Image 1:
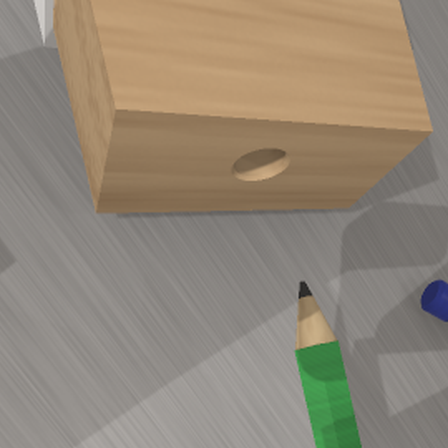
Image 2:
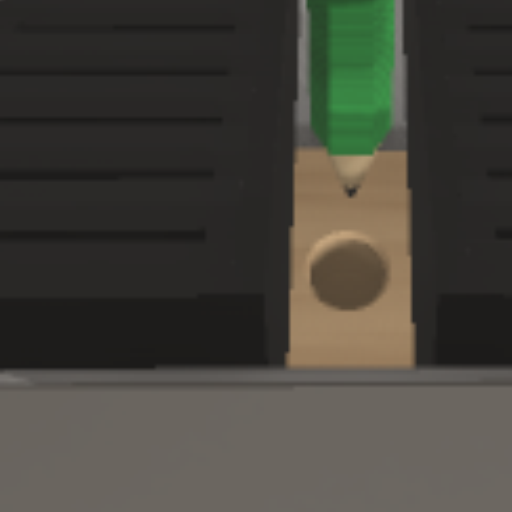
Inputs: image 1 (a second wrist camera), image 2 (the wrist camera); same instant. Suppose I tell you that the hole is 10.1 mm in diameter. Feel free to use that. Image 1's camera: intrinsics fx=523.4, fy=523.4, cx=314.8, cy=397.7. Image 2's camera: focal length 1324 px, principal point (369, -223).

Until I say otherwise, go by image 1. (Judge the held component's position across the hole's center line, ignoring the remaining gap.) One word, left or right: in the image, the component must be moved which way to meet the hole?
left
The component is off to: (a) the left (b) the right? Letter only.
b
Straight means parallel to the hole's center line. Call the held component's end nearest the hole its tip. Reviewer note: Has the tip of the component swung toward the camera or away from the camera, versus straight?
The tip has swung 5° toward the camera.
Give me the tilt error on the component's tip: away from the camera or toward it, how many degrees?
Toward the camera, 5°
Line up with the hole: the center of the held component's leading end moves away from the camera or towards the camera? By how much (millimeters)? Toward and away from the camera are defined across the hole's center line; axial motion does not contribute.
Away, 3.9 mm
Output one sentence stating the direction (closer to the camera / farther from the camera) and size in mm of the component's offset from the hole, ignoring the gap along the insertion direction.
The component is 3.9 mm closer to the camera.
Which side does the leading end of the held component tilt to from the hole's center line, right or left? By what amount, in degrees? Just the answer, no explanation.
Right, 1°
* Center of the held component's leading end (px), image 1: (302, 281)
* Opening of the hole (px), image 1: (261, 165)
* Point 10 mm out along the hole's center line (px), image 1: (273, 215)
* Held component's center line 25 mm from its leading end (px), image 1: (332, 416)
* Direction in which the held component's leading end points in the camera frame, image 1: [-0.22, -0.98, -0.05]
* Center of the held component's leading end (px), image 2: (351, 194)
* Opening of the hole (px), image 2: (347, 270)
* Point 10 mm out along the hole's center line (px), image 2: (349, 228)
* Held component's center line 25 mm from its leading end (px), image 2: (351, 45)
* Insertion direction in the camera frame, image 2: [-0.03, 0.77, 0.64]
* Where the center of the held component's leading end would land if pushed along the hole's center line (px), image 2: (346, 302)
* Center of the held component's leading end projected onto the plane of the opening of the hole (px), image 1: (270, 152)
